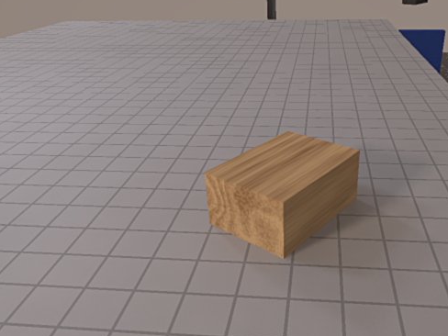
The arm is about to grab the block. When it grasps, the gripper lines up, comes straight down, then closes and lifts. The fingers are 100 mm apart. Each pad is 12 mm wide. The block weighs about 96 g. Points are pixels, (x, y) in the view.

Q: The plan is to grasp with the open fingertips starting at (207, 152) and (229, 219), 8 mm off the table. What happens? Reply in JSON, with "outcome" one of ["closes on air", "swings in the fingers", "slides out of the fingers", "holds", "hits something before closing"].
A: {"outcome": "hits something before closing"}
